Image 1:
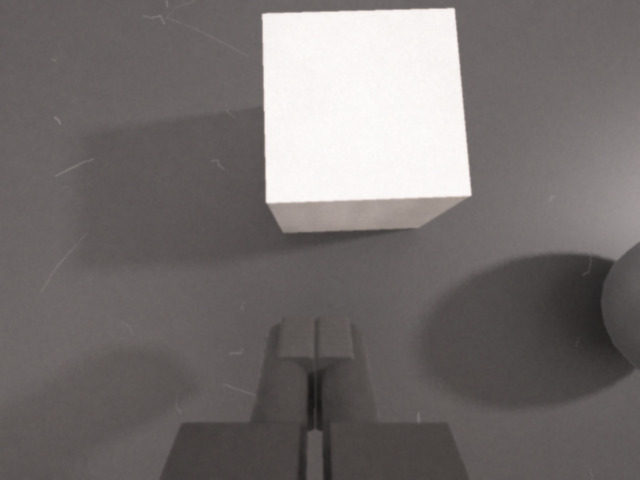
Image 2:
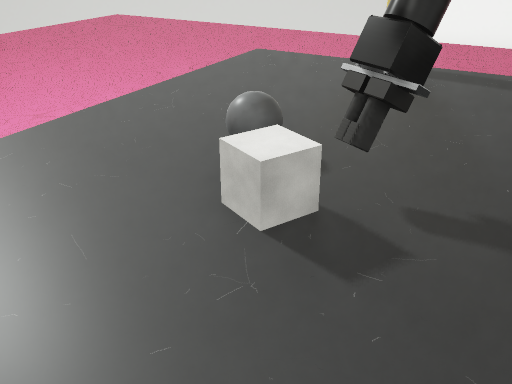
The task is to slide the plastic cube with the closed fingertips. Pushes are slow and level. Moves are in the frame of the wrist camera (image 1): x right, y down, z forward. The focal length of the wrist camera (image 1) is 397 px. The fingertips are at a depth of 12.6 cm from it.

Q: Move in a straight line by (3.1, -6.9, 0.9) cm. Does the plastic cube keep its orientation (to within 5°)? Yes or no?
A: No
